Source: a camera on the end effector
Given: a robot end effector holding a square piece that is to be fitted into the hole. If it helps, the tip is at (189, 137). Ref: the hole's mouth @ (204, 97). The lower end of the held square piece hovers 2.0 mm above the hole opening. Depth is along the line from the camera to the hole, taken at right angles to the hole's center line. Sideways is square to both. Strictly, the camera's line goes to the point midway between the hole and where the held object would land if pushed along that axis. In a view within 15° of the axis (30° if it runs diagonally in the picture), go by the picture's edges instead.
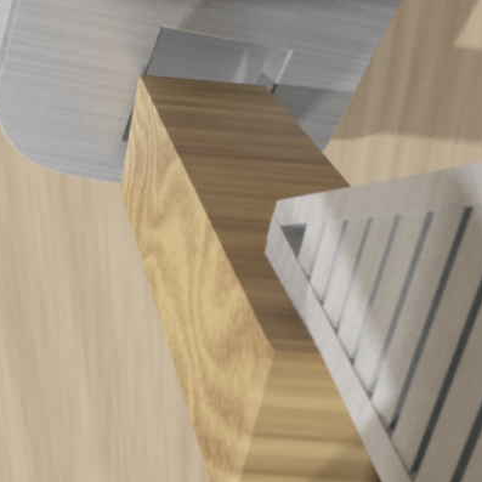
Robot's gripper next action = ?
Swing the square piece's back end 4° left and 10° away from the camera, pivoting on its tip. Twist it 7° clockwise, as seen from its back end. Shift the square piece 4.3 mm right and 4.8 mm towards the camera. Then push it straight in.
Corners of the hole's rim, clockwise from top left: (163, 27), (289, 52), (241, 160), (124, 139)
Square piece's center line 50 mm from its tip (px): (281, 309)
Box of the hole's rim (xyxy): [124, 27, 289, 160]
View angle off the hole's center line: 33°
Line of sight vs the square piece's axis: 25°
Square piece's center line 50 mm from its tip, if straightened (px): (274, 370)
